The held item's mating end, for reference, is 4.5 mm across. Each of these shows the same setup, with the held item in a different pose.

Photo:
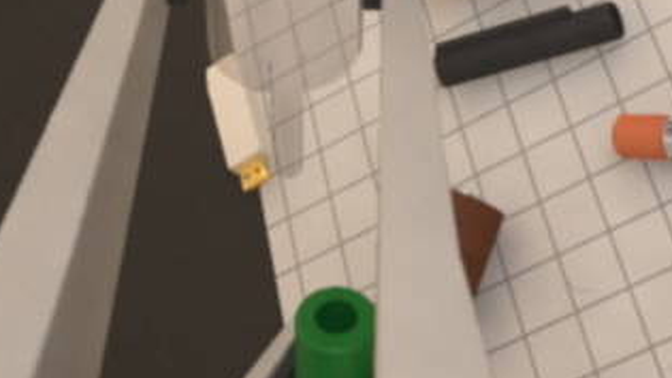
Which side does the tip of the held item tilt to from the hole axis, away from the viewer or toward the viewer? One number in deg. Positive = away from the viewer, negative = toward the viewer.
4

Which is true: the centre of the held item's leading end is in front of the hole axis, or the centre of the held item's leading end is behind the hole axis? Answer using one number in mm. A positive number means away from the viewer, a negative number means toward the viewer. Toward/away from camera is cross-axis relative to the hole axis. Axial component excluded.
14

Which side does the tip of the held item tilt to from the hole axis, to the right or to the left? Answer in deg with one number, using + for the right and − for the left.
0

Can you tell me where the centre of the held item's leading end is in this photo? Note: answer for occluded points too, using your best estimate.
(289, 168)

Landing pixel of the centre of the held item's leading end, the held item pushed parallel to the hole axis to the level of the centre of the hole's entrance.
(290, 233)

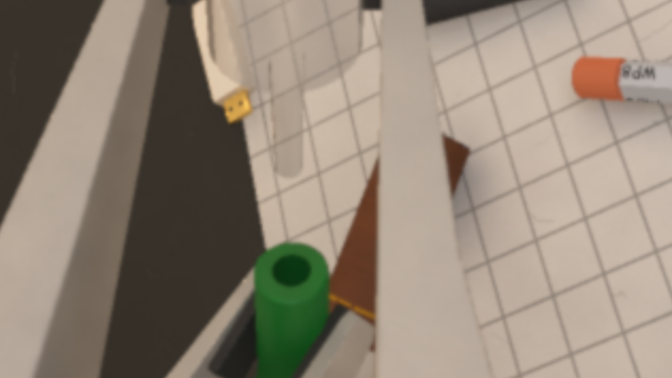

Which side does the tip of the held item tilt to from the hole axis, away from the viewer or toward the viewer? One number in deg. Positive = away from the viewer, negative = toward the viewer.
0

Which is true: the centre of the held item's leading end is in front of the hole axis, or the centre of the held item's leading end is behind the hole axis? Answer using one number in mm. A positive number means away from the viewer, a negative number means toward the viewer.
0

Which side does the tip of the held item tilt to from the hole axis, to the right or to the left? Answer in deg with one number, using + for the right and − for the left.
0

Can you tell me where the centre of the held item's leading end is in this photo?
(289, 168)

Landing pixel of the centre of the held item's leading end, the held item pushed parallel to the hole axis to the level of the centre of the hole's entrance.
(291, 270)

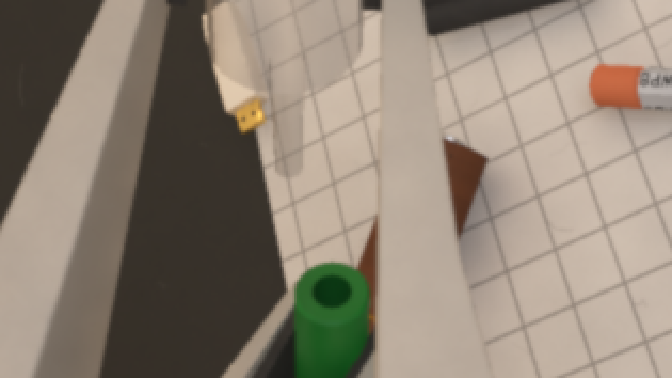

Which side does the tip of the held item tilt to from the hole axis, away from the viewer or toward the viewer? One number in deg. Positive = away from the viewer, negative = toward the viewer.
0

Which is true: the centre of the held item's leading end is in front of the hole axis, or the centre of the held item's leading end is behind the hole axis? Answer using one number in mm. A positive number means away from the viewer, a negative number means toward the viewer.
3

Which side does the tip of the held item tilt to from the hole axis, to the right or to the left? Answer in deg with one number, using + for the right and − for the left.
0

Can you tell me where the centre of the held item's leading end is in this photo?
(289, 167)

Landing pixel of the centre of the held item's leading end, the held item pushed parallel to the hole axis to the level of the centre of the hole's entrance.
(291, 276)

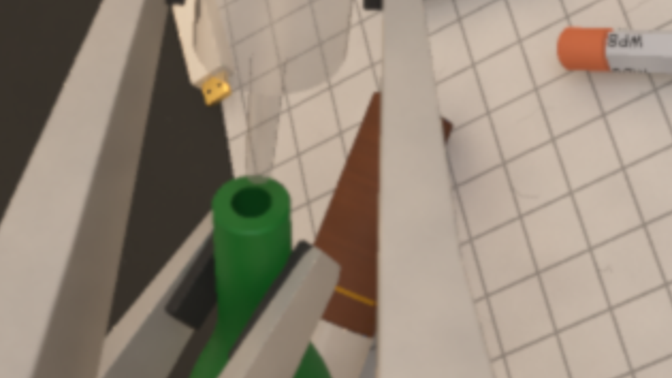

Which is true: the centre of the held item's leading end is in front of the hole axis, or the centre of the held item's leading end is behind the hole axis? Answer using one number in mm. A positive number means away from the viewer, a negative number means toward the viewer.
0

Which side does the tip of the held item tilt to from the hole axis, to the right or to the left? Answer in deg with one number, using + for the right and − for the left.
-5

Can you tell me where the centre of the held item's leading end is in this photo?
(258, 173)

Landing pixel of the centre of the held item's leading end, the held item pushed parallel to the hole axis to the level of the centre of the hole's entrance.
(259, 202)

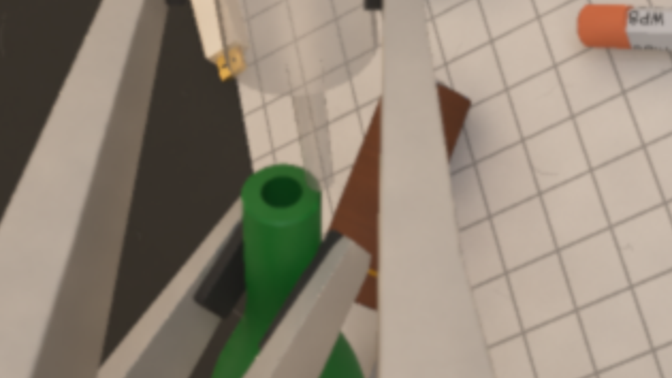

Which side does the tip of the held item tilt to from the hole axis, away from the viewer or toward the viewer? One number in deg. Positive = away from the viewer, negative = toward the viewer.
-4

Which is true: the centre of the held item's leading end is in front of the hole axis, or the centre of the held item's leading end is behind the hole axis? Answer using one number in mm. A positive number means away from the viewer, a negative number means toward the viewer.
-1

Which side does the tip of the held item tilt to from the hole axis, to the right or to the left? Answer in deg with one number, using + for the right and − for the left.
6

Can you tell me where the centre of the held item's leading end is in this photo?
(320, 181)

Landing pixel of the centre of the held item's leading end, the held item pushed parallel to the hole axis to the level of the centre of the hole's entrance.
(320, 194)

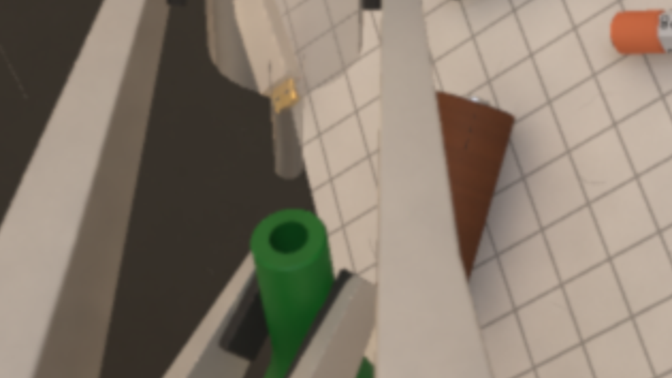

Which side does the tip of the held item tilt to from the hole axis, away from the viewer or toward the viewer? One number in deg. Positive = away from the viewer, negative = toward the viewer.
1

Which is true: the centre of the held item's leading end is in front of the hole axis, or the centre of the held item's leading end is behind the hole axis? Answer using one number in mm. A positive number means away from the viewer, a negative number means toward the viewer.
1

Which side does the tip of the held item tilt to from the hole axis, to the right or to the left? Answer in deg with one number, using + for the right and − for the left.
-6

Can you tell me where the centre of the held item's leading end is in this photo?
(289, 168)

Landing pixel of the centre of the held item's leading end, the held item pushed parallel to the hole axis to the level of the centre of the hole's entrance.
(300, 230)

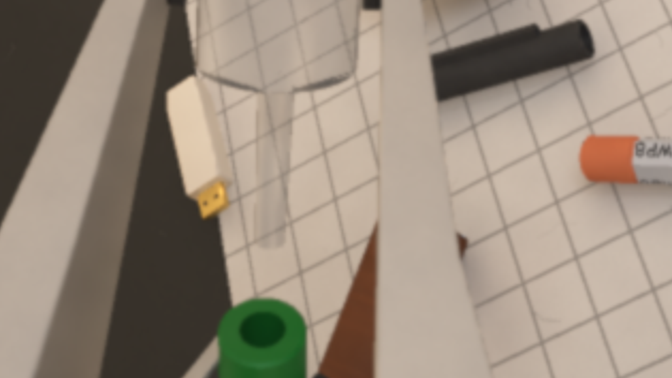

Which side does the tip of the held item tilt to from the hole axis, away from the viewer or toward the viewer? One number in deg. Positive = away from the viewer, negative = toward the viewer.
-16

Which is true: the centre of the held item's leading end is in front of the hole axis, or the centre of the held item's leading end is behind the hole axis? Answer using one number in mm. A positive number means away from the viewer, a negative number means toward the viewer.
6

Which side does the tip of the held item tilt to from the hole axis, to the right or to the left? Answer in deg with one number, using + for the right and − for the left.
-3

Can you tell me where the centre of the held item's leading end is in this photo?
(269, 241)

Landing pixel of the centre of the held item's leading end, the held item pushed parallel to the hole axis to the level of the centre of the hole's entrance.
(270, 290)

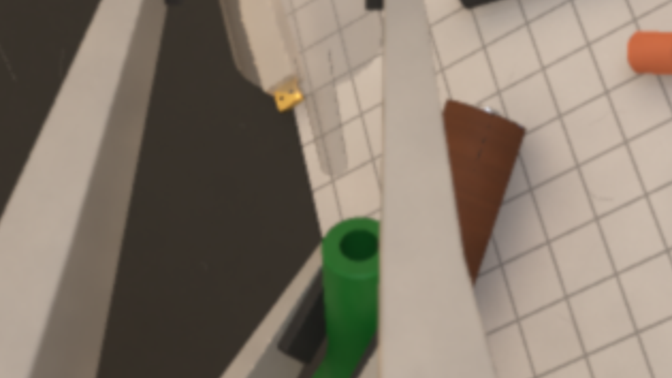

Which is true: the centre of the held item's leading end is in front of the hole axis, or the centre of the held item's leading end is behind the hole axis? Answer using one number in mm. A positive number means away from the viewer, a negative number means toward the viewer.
0

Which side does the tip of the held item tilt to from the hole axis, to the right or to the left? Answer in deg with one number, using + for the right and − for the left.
6

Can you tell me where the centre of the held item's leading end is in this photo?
(334, 166)

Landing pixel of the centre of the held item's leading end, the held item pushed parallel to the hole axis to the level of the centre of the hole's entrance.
(339, 244)
